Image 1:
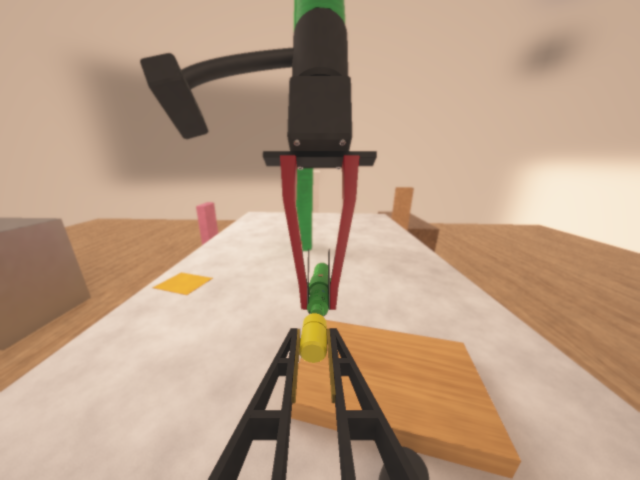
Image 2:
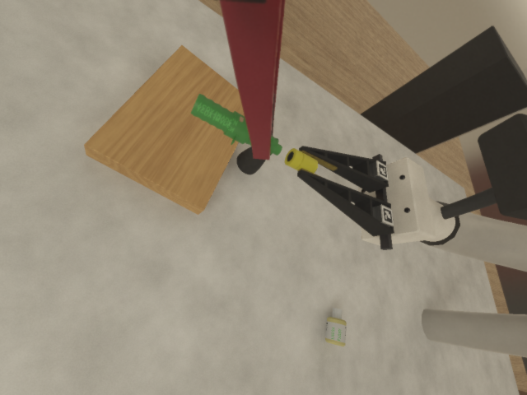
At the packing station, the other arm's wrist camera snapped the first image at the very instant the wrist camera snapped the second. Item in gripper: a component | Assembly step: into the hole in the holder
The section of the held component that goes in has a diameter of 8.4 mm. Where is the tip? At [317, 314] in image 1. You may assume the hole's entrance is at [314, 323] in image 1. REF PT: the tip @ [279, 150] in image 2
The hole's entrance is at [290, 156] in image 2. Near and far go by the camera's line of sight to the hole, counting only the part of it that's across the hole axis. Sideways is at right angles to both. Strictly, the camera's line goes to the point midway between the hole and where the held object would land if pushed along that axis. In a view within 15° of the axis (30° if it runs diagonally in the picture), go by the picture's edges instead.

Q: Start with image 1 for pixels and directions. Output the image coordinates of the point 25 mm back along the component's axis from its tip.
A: [319, 294]
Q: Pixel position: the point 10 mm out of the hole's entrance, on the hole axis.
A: [315, 313]
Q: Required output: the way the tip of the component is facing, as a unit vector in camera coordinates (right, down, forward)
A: [-0.08, 0.35, -0.93]
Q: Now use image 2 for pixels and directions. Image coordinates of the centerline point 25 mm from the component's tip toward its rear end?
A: [251, 135]
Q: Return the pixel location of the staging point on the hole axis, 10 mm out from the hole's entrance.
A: [280, 151]
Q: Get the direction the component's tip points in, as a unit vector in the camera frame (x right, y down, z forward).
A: [0.83, 0.37, 0.42]
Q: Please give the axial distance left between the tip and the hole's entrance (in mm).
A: 10.3 mm
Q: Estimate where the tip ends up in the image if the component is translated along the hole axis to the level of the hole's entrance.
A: [289, 156]
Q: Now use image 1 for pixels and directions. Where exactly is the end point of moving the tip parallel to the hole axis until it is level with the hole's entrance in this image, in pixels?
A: [316, 324]
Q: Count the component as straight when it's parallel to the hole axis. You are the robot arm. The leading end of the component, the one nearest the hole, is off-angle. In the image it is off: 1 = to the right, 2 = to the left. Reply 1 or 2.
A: 2
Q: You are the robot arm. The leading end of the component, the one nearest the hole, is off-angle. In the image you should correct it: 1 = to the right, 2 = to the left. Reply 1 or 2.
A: 1
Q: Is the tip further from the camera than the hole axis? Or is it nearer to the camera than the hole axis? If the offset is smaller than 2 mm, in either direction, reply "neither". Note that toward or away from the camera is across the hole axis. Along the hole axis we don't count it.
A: neither
